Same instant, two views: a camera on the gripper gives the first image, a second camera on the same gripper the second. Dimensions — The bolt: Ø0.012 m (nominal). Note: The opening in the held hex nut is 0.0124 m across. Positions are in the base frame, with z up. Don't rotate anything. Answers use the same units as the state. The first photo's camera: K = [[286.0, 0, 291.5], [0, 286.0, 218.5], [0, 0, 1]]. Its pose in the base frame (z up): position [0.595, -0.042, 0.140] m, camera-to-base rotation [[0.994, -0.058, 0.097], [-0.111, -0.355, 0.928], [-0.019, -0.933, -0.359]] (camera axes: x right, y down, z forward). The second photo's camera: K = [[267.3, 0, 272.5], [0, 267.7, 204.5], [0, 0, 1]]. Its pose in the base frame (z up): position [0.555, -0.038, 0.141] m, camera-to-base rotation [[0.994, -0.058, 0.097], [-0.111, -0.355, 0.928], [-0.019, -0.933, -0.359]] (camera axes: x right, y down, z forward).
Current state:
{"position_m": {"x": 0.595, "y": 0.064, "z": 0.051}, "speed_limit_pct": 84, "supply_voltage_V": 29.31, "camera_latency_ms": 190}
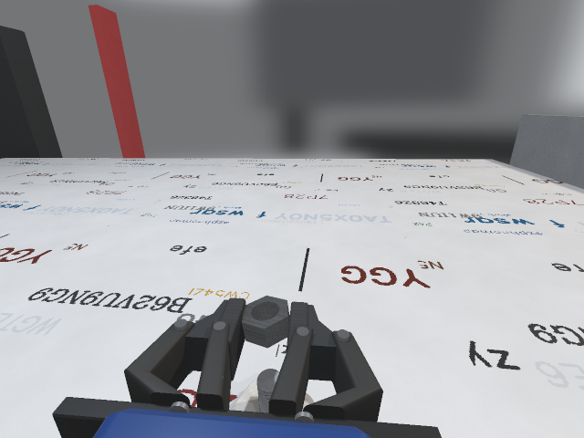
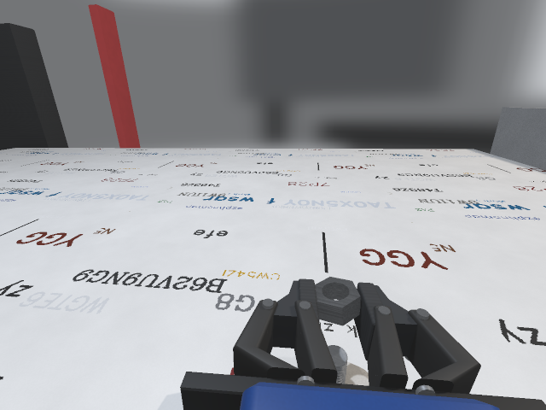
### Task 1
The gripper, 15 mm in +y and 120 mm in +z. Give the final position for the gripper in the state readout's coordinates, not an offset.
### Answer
{"x": 0.595, "y": 0.079, "z": 0.171}

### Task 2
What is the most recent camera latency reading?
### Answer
190 ms

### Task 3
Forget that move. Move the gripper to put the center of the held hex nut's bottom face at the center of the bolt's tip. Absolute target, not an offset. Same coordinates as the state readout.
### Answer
{"x": 0.594, "y": 0.058, "z": 0.028}
